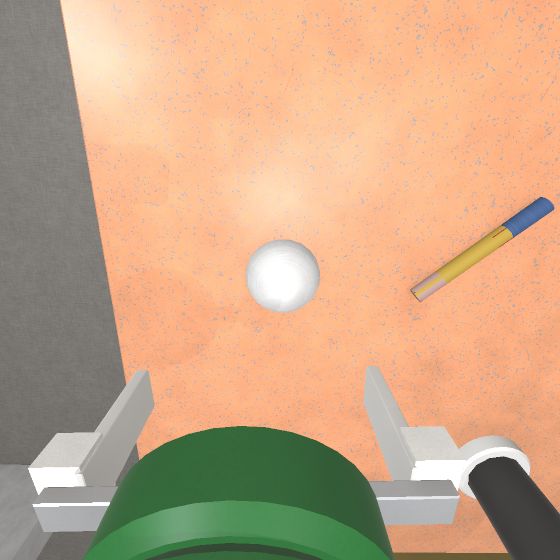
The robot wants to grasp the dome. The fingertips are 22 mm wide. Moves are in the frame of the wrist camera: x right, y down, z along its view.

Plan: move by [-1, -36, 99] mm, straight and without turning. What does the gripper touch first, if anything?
Nothing

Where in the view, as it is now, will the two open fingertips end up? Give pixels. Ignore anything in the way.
[201, 300] and [329, 298]

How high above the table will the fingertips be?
66 mm
